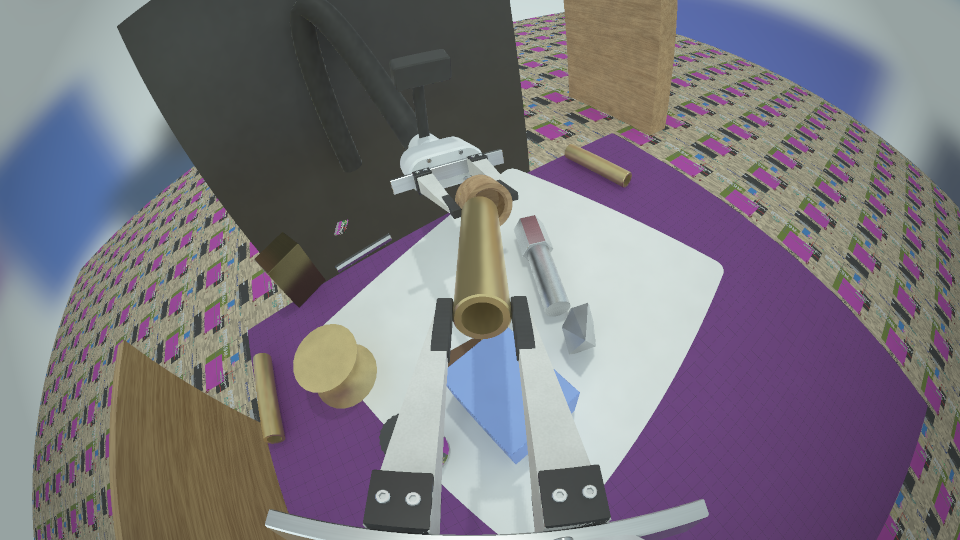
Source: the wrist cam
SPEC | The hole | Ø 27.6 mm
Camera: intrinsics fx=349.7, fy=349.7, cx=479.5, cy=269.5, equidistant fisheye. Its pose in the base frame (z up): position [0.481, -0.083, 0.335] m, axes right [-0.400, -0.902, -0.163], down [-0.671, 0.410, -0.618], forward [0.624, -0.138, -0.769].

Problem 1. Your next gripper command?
Swing the gripped part's back end 20 deg right, pivoting on its leading end. Shift the gripped part 9.9 mm right and 0.6 mm toward the top of the picture. Then guide it straight in.

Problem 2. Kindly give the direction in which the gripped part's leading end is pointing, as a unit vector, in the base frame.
[0.89, -0.33, -0.31]

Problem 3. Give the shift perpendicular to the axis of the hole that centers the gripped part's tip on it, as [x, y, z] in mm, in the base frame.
[-0.6, -9.7, -2.1]

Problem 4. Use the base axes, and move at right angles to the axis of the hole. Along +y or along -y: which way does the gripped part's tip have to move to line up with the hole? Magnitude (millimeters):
9.7 mm -y
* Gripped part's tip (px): [479, 213]
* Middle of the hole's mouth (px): [488, 207]
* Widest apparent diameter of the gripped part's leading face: 36 px
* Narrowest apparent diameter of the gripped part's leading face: 33 px
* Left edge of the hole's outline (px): [471, 210]
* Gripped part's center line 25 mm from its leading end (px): [480, 228]
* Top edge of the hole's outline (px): [489, 190]
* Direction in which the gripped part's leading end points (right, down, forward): [-0.01, -0.54, 0.84]
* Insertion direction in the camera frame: [-0.35, -0.49, 0.80]
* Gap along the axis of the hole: 6.8 mm
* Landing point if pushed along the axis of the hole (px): [476, 210]
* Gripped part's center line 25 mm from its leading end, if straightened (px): [492, 226]
